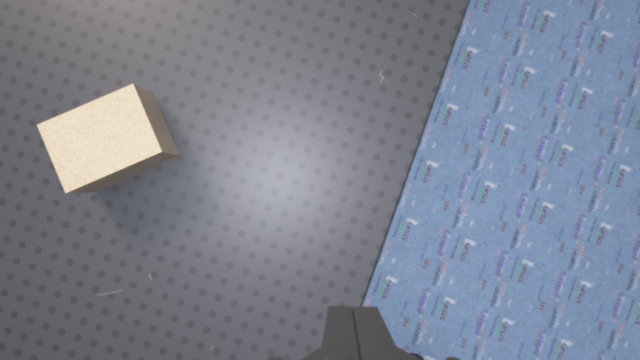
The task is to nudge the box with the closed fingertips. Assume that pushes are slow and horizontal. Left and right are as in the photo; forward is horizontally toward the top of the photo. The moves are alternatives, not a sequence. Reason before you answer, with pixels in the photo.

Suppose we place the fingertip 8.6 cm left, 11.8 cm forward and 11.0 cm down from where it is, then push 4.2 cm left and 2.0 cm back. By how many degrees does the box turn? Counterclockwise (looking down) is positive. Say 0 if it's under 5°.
Center of mass: (112, 141)
Path: (199, 69) to (132, 100)
Looking along the push, its line passes 2.0 cm right of the center of mass.
Pushing on the right turns it counterclockwise.
Answer: 26

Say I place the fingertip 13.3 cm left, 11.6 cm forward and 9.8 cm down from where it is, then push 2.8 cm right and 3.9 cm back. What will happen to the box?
Center of mass: (112, 141)
Path: (113, 65) to (159, 130)
Looking along the push, its line passes 2.9 cm left of the center of mass.
Pushing on the left turns it clockwise.
Answer: It slides, and turns clockwise by about 50° (seen from above).

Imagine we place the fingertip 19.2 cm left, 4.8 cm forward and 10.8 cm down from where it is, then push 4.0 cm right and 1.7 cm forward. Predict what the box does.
Center of mass: (112, 141)
Path: (25, 180) to (91, 152)
The line of the push goes through the center of mass.
That leaves almost no lever to turn it.
Answer: It slides along with almost no turn.

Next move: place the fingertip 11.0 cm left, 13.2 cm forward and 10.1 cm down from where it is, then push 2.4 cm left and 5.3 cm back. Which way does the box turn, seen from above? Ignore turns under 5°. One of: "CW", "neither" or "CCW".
Center of mass: (112, 141)
Path: (154, 41) to (113, 128)
The line of the push goes through the center of mass.
The fingertip meets that side 48° from head-on, so it slides along it, and the force ends up left of the center of mass.
That turns it clockwise.
Answer: CW

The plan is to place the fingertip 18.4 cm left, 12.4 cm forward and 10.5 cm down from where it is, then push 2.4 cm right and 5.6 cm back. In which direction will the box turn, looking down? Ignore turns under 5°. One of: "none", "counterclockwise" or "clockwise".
Center of mass: (112, 141)
Path: (37, 56) to (75, 146)
Looking along the push, its line passes 2.2 cm right of the center of mass.
Pushing on the right turns it counterclockwise.
Answer: counterclockwise

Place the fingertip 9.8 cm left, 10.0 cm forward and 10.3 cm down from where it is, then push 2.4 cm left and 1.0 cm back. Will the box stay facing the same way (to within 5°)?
Center of mass: (112, 141)
Path: (175, 93) to (136, 110)
Looking along the push, its line passes 1.1 cm right of the center of mass.
Pushing on the right turns it counterclockwise.
Answer: No.
